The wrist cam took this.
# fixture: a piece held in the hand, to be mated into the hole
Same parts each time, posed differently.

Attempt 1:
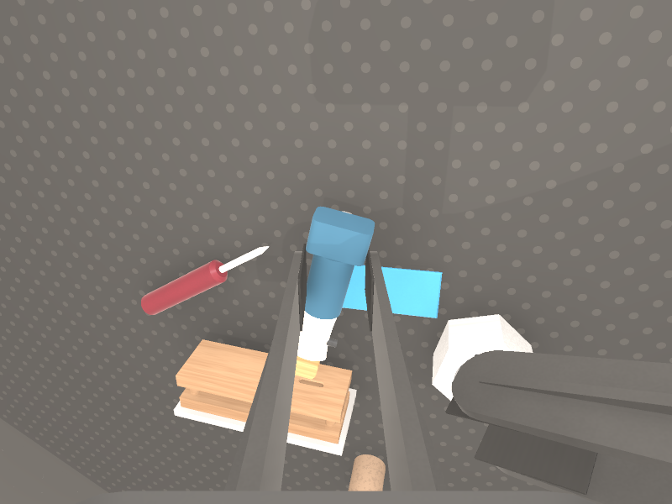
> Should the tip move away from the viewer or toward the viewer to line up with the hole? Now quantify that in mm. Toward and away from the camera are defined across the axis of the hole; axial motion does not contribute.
Toward, 0.9 mm

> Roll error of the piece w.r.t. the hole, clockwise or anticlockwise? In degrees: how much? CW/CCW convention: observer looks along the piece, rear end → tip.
Anticlockwise, 4°

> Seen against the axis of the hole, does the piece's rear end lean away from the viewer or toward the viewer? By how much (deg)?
Toward, 2°

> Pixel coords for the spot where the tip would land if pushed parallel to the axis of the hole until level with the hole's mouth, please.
(303, 381)

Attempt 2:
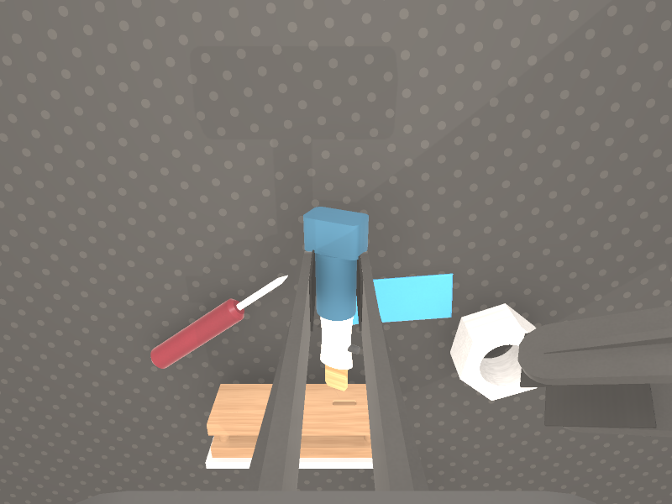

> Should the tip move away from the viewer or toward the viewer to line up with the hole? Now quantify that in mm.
Away, 3.8 mm

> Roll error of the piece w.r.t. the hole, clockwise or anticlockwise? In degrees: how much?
Clockwise, 25°

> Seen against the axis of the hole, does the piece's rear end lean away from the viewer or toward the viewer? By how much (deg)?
Toward, 1°

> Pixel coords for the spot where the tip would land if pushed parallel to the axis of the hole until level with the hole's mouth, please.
(336, 408)

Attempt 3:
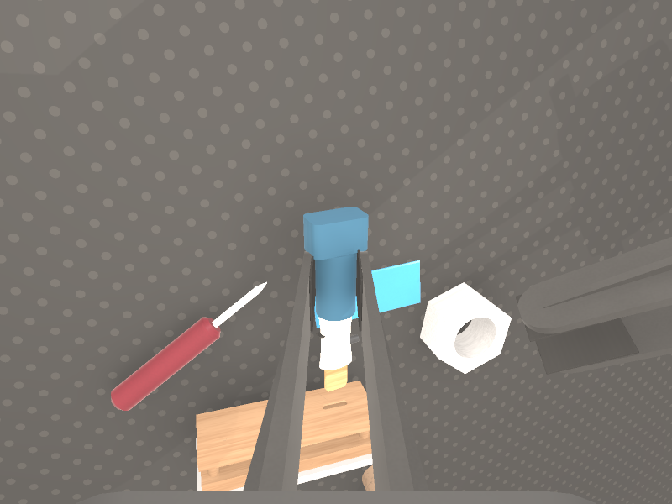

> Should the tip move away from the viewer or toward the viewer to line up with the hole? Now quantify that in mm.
Away, 1.7 mm

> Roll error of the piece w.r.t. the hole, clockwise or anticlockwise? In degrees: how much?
Anticlockwise, 8°

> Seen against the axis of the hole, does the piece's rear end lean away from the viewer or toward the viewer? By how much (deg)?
Toward, 3°

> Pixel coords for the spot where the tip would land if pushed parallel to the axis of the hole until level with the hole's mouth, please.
(336, 407)

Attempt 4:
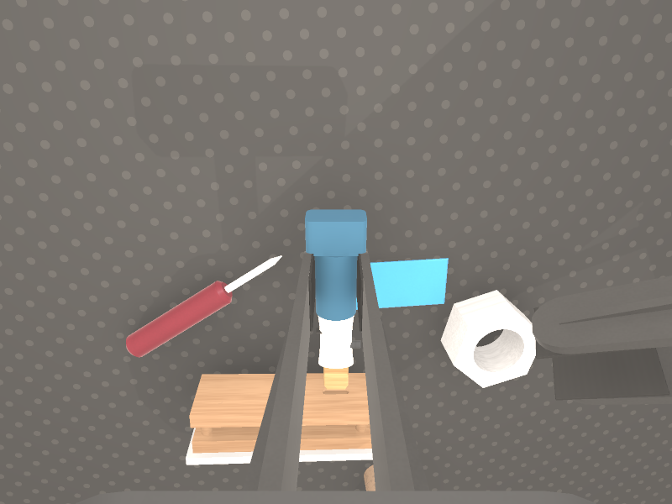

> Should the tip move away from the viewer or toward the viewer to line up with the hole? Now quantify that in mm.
Away, 0.1 mm

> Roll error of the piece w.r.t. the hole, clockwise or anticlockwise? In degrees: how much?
Clockwise, 5°

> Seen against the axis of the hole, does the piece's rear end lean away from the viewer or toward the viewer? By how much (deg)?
Toward, 2°

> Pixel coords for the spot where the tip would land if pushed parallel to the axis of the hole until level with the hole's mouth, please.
(335, 391)

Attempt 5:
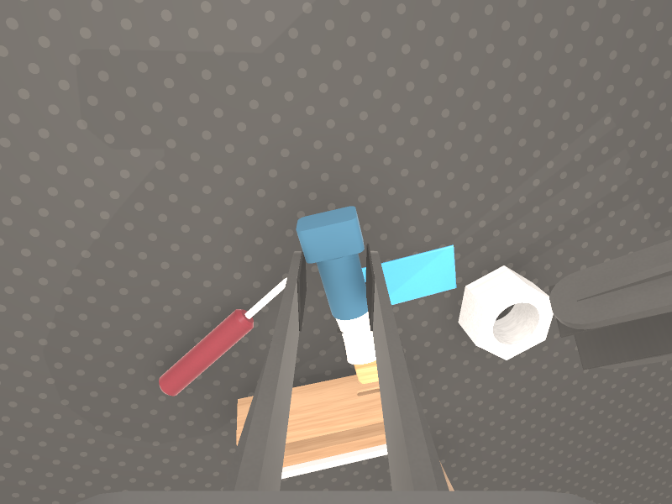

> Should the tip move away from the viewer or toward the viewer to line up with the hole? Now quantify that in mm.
Away, 2.7 mm

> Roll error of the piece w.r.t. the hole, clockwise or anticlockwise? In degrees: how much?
Clockwise, 10°

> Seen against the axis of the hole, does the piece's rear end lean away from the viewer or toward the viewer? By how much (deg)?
Toward, 2°

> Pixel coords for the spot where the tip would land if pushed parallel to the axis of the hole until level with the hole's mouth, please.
(372, 395)

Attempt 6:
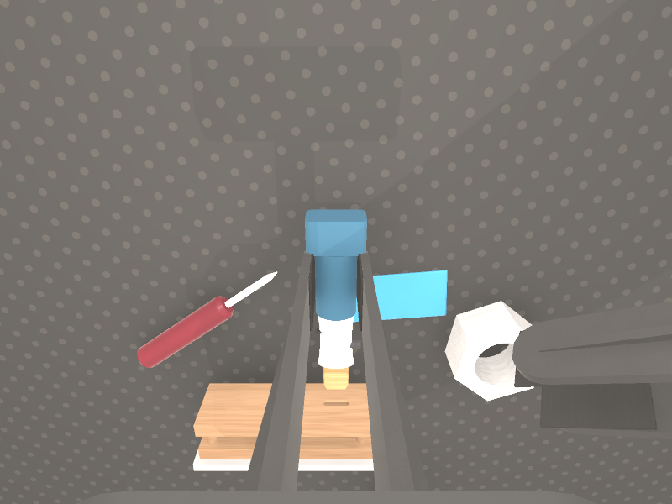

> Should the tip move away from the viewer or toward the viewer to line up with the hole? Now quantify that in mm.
0.0 mm

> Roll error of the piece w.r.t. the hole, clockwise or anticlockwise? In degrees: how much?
0°

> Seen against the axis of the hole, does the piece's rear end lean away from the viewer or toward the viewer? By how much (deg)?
0°

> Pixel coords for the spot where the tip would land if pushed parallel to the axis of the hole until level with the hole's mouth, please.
(335, 402)

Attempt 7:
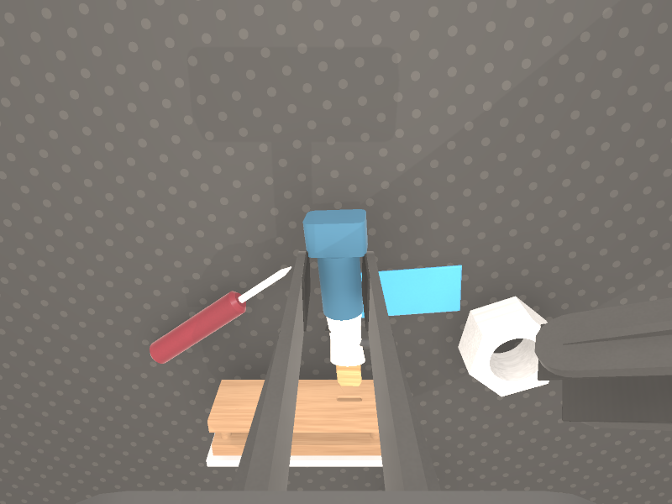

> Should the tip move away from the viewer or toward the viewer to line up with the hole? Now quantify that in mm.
Toward, 1.8 mm

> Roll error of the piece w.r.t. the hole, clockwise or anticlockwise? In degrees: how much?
Clockwise, 7°

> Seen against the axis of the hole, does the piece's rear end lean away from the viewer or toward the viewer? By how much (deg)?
Toward, 2°

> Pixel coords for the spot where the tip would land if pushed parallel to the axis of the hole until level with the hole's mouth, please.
(349, 395)

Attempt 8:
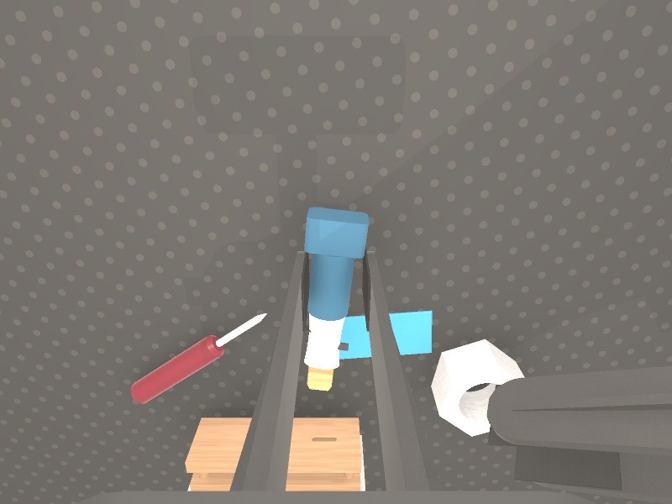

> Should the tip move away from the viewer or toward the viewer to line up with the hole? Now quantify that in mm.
Toward, 2.5 mm

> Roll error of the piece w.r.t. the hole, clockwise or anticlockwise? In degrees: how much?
Clockwise, 2°

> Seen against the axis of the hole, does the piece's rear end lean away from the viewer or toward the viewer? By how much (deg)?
0°

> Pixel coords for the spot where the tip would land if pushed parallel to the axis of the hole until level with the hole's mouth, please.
(319, 434)
